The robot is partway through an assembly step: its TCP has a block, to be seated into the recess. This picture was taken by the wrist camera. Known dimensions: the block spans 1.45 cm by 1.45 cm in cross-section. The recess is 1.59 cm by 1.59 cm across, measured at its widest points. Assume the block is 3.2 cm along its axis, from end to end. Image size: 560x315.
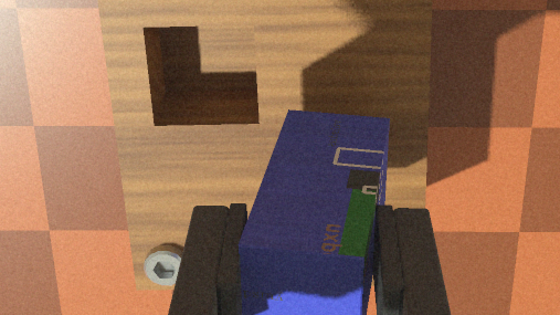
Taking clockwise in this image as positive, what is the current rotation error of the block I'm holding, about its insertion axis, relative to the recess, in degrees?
+2°

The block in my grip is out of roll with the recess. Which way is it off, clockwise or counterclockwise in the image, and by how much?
Clockwise, by 2°.

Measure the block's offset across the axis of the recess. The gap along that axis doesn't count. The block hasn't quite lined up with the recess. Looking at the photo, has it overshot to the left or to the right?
It has overshot to the right.

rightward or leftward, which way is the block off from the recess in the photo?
rightward

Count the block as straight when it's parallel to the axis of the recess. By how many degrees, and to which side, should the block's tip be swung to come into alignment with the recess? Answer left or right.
9 degrees, left

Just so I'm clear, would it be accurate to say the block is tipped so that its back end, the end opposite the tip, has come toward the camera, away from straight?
No

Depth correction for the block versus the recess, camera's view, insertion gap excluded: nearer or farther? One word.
nearer

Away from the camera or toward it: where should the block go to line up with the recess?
Toward it
